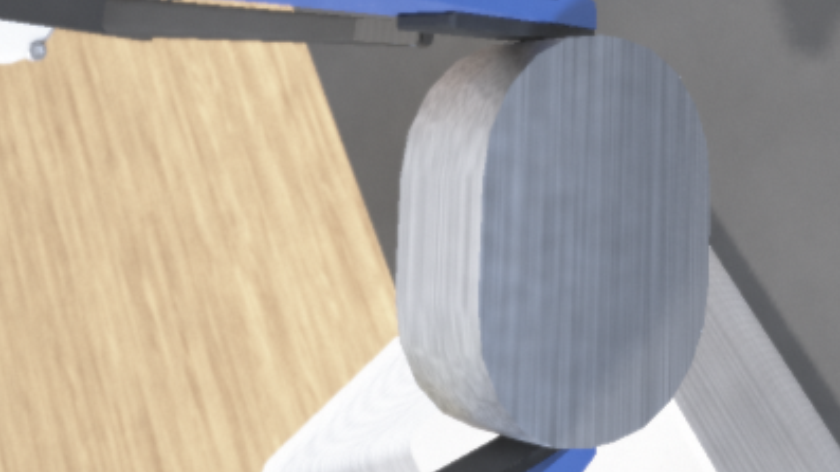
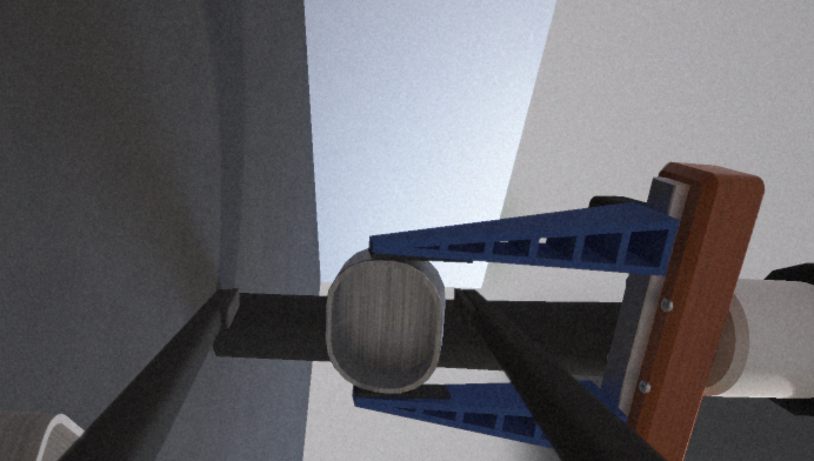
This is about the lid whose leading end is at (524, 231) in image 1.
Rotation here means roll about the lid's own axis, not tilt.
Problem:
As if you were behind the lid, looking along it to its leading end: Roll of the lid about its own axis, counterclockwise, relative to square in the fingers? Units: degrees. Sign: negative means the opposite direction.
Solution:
-4
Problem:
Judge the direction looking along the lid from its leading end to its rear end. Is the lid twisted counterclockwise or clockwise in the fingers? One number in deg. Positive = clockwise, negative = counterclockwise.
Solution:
-4
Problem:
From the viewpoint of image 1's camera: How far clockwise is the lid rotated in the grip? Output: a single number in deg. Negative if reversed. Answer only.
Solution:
4
